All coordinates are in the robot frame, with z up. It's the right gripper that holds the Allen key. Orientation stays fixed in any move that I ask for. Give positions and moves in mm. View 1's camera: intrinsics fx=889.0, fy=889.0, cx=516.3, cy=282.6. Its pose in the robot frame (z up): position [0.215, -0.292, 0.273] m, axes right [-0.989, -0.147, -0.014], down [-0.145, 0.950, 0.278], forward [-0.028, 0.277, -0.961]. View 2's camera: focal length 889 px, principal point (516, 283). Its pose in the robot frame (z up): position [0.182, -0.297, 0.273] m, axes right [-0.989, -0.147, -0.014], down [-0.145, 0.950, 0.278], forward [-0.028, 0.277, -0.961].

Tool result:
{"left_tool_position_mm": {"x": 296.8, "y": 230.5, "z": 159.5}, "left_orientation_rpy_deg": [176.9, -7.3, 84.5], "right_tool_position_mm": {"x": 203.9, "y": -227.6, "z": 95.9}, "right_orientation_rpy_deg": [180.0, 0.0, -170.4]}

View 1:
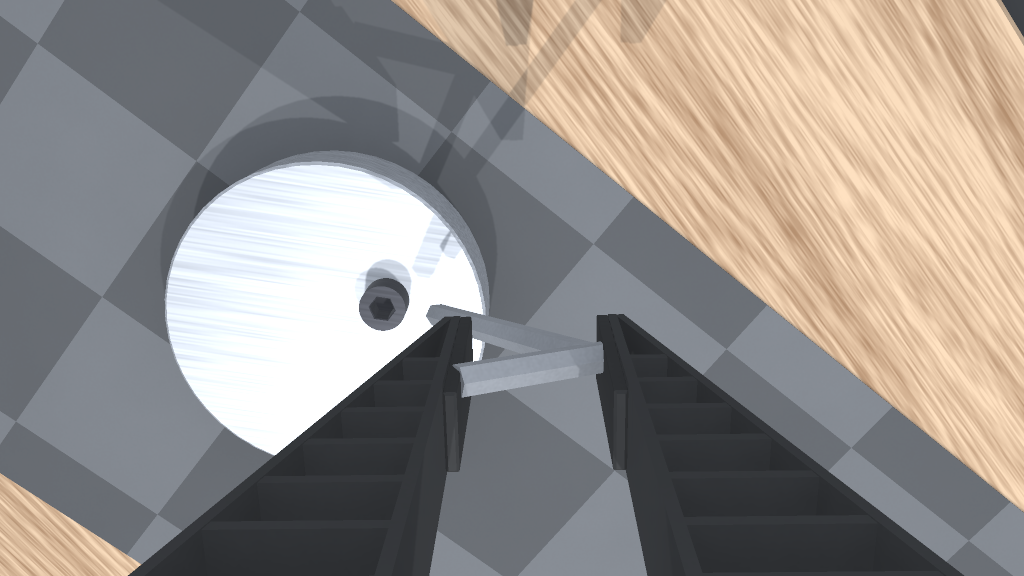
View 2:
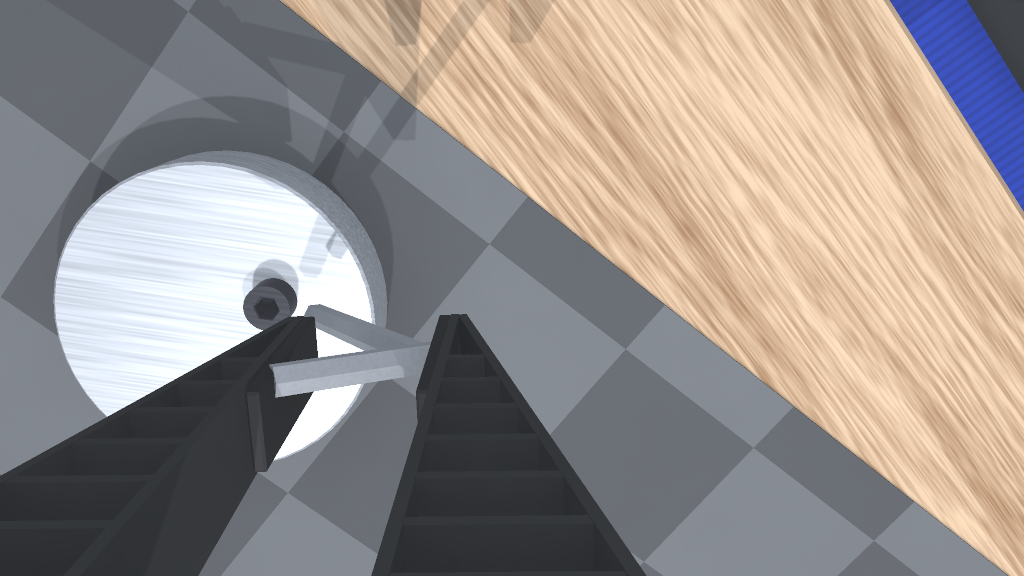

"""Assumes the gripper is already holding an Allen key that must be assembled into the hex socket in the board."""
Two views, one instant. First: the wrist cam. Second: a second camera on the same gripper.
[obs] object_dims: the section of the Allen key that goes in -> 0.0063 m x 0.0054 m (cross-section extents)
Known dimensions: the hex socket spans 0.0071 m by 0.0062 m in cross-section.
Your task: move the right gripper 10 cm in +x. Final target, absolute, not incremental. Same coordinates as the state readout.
{"x": 303.9, "y": -227.6, "z": 95.9}
